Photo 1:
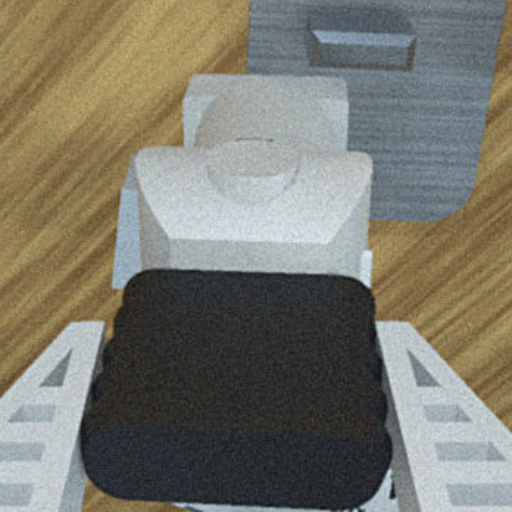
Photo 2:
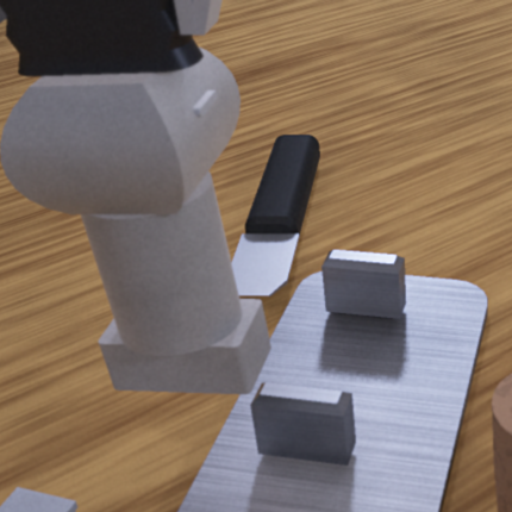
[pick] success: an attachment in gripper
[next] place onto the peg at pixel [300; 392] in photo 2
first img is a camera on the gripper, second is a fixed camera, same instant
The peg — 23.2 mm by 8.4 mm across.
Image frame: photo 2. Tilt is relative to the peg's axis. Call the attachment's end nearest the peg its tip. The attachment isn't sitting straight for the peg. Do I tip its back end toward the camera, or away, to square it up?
Toward
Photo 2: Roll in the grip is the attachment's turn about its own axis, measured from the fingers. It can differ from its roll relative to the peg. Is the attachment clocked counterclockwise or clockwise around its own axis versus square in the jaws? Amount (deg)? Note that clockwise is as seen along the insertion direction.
0.0°
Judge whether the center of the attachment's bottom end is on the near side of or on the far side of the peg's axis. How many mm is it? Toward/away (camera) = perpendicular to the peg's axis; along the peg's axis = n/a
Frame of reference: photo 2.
near side, 0.1 mm
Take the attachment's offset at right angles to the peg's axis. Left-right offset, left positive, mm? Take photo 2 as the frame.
23.4 mm
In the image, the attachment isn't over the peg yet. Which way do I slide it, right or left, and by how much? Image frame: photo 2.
Right, 23.4 mm
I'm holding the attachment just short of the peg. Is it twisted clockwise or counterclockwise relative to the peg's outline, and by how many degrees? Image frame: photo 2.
Counterclockwise, 2.7 degrees.
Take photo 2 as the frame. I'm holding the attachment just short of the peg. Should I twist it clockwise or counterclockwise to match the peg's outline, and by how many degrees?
Clockwise, 2.7 degrees.
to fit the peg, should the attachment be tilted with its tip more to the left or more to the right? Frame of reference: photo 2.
left
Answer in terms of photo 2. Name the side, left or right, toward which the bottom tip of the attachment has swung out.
right
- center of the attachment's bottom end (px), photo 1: (267, 114)
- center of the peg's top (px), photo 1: (363, 54)
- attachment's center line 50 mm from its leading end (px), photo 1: (255, 229)
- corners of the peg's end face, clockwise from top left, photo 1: (321, 42), (408, 46), (405, 65), (319, 61)
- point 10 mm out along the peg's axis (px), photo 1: (369, 69)
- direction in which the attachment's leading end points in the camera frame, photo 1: [0.07, -0.43, 0.90]
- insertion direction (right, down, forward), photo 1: [0.00, -0.43, 0.90]
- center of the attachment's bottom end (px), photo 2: (194, 368)
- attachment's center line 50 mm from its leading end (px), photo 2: (140, 171)
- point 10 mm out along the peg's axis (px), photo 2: (296, 360)
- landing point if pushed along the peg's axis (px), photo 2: (202, 410)
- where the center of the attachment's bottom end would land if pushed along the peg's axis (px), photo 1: (265, 92)
